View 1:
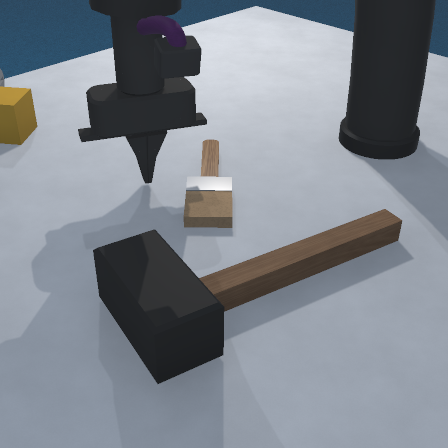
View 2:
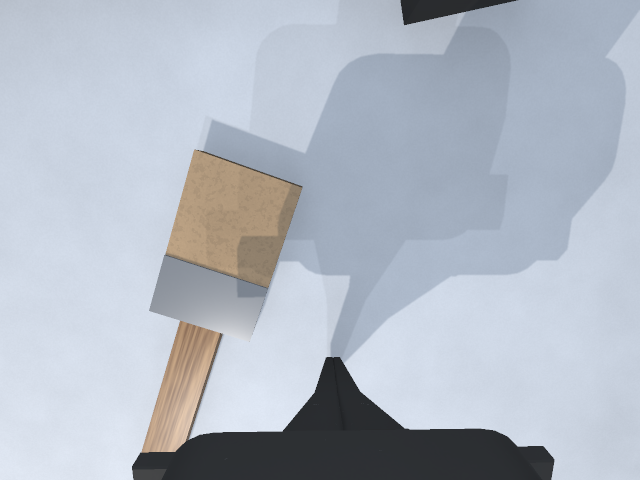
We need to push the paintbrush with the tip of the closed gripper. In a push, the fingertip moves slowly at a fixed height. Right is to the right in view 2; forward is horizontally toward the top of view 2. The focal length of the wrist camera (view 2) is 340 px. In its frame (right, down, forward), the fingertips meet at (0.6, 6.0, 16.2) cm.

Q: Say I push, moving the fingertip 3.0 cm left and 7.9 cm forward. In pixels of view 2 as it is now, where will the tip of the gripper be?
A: (264, 200)

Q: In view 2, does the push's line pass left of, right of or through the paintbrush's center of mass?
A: Right of it

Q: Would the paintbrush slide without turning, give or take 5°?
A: No.

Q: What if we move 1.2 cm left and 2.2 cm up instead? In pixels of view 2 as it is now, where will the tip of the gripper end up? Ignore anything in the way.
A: (306, 396)
